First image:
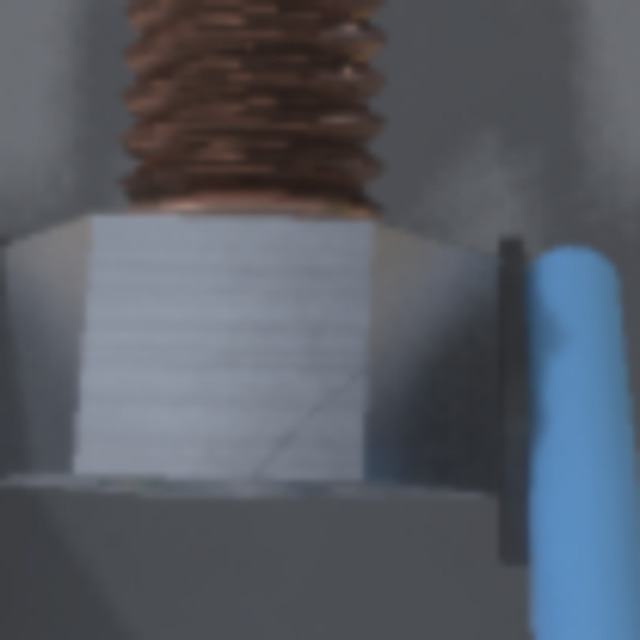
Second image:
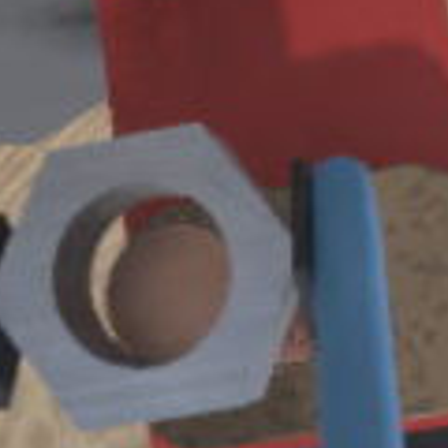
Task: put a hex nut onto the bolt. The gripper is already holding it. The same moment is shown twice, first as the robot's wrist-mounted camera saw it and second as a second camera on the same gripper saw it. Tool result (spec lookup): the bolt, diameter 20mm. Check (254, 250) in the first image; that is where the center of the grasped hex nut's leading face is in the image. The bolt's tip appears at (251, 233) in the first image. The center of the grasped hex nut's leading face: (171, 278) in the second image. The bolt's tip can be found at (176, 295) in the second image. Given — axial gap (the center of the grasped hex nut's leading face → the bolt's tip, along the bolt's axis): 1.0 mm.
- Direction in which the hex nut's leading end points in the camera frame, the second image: [0.13, 0.22, 0.97]
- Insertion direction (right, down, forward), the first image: [0.00, -0.97, 0.25]
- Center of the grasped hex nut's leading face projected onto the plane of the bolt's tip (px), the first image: (255, 236)

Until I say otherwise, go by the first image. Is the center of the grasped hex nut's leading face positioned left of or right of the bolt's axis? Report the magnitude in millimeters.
0 mm

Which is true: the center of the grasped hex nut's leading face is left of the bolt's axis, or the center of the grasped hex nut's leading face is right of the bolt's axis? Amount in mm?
0 mm

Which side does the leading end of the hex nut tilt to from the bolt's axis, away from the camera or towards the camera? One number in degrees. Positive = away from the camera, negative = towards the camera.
2

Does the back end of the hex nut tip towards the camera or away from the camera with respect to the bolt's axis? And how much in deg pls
Towards, 2 degrees

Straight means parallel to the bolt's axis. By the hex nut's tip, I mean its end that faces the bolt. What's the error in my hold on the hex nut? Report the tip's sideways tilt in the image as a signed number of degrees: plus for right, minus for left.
2°

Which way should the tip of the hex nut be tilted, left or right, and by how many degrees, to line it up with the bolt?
Left, 2 degrees
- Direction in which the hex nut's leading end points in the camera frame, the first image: [0.03, -0.96, 0.28]

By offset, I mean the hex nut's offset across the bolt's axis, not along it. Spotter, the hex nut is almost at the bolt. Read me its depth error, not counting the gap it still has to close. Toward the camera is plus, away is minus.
-2 mm

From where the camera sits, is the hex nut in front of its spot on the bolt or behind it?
behind
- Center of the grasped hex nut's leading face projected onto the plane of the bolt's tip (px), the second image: (173, 279)
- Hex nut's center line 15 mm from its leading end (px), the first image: (243, 459)
